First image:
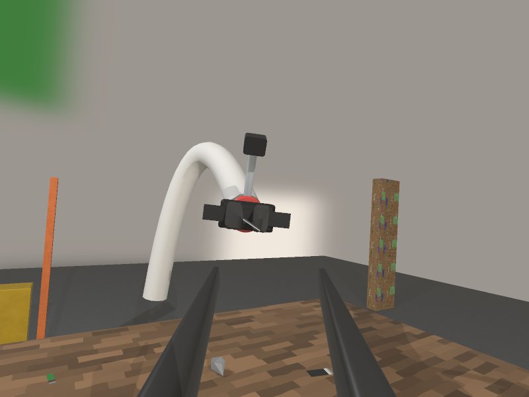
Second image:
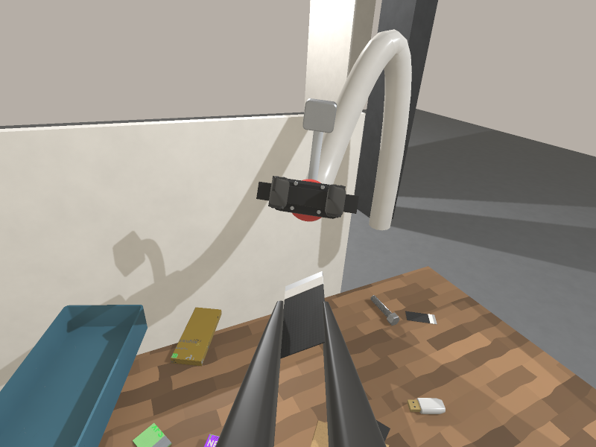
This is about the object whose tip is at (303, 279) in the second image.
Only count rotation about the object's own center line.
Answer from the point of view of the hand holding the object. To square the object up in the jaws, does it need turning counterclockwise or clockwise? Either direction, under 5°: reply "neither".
clockwise
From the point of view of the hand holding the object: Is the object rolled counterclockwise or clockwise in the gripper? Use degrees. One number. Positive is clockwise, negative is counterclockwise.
-28
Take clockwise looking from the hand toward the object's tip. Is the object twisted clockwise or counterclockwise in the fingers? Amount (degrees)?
counterclockwise, 28°
